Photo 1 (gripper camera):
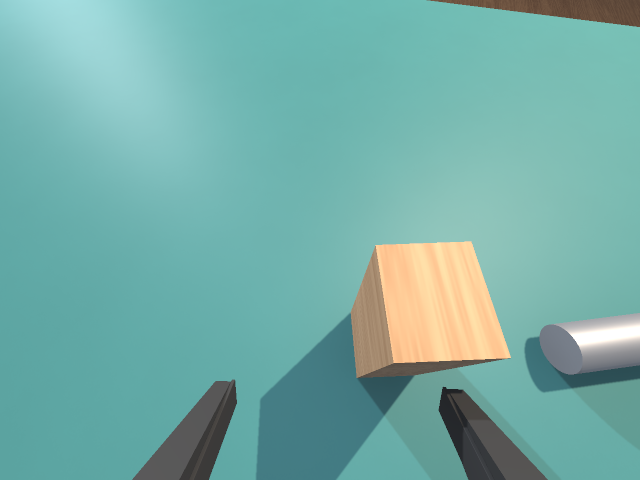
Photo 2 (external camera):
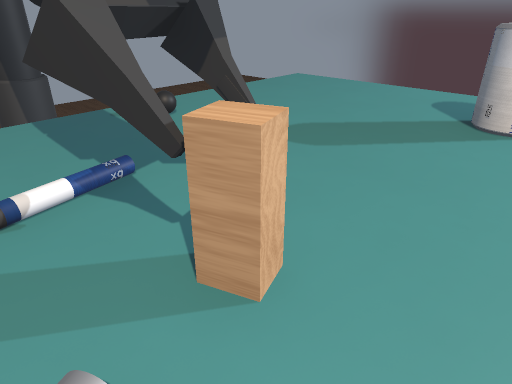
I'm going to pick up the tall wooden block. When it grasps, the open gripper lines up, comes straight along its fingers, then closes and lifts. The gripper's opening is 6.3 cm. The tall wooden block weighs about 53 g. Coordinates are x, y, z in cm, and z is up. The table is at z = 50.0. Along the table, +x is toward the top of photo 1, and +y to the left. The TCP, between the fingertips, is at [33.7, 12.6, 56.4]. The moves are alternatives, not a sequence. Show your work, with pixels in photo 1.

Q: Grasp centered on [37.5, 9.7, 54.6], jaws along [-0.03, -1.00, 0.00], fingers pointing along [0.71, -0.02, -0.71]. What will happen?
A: Open fingertips: [326, 291] and [472, 295]
Their height above the table: 4.6 cm
Way in: clear.
The fingers overlap it by 4.9 cm from their tips.
Width at the pads: 3.1 cm
Once gripped, the pads press on it head-on.
Weight: about 53 g
Center of mass: [400, 326]
The pads can hold that.
Answer: It's held firmly, and lifts cleanly.

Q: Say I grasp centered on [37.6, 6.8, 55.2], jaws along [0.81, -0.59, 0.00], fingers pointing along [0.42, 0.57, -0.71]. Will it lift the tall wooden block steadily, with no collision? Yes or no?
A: Open fingertips: [439, 352] and [498, 233]
Their height above the table: 5.2 cm
Way in: a finger hits the tall wooden block at [475, 364].
Answer: No

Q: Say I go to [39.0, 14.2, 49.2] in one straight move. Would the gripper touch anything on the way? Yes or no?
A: Path of the gripper's tip: [337, 394] to [303, 296]
Height above the table: 6.4 cm to -0.8 cm
After 1.0 cm, a finger hits the tall wooden block at [424, 367].
Answer: Yes

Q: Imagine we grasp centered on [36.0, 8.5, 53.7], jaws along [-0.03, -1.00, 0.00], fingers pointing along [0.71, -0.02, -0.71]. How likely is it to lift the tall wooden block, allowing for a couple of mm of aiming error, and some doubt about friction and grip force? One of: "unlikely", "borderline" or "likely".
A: Open fingertips: [354, 331] and [501, 335]
Their height above the table: 3.7 cm
Way in: clear.
The fingers overlap it by 2.8 cm from their tips.
Width at the pads: 3.0 cm
Once gripped, the pads press on it head-on.
Weight: about 53 g
Center of mass: [400, 326]
The pads can hold that.
Answer: likely

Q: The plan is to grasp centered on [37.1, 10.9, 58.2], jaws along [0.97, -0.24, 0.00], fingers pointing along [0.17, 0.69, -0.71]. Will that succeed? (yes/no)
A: Open fingertips: [373, 380] and [400, 193]
Their height above the table: 8.2 cm
Way in: clear.
The fingers overlap it by 0.9 cm from their tips.
Width at the pads: 3.7 cm
Once gripped, the pads press on it about 10° from head-on.
Weight: about 53 g
Center of mass: [400, 326]
The pads can hold that.
Answer: yes

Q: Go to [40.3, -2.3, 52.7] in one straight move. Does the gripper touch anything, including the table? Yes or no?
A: Path of the gripper's tip: [337, 394] to [605, 254]
Height above the table: 6.4 cm to 2.7 cm
After 5.1 cm, a finger hits the tall wooden block at [370, 321].
Answer: Yes
